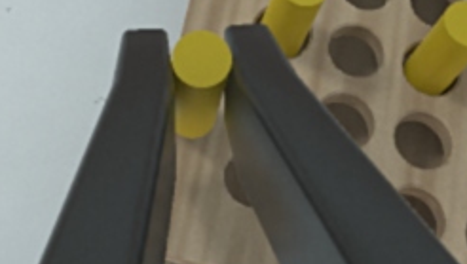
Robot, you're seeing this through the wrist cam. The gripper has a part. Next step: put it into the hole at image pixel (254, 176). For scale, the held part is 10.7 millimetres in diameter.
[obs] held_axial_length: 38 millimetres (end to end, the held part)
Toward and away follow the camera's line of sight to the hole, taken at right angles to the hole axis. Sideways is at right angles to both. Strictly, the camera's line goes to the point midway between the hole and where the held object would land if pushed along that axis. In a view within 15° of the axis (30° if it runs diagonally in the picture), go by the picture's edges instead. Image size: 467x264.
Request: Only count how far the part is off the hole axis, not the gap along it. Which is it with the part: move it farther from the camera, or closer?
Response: Move it closer to the camera, 6.0 mm.
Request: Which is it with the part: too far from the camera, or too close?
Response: Too far from the camera, 6.0 mm.
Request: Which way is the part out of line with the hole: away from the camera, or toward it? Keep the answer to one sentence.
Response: It is out of line away from the camera.
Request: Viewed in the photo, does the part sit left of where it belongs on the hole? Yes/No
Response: Yes
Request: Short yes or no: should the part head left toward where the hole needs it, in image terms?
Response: No
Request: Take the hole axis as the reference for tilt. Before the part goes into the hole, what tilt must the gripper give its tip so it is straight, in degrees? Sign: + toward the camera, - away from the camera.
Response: +6°
